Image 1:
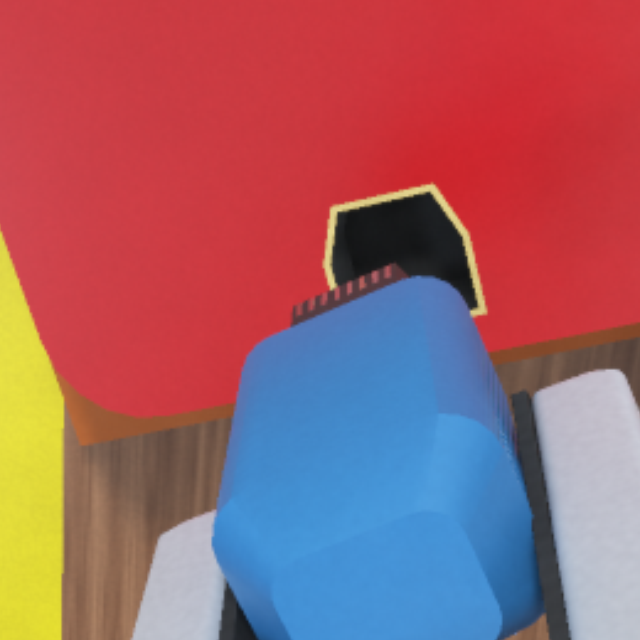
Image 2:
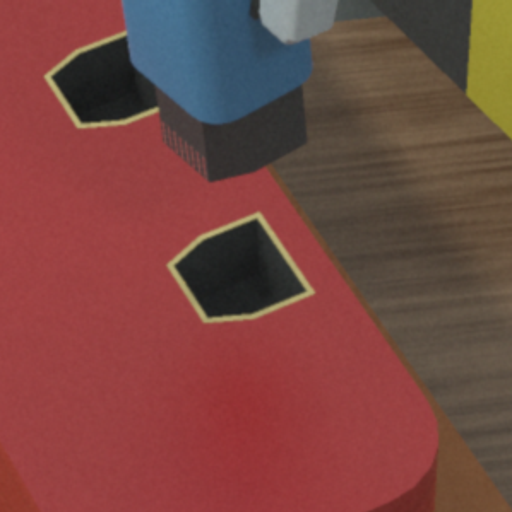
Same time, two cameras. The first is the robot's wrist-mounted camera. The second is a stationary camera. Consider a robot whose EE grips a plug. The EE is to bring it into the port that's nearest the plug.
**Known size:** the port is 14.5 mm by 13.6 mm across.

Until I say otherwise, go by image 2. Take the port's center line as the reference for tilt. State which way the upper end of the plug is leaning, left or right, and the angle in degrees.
Left, 3 degrees
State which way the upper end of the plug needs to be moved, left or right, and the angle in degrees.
Right, 3 degrees
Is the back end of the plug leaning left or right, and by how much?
Left, 3°
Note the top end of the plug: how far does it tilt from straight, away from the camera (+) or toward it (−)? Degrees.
7°
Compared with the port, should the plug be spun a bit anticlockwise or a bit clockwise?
clockwise
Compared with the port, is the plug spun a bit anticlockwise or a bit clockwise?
anticlockwise
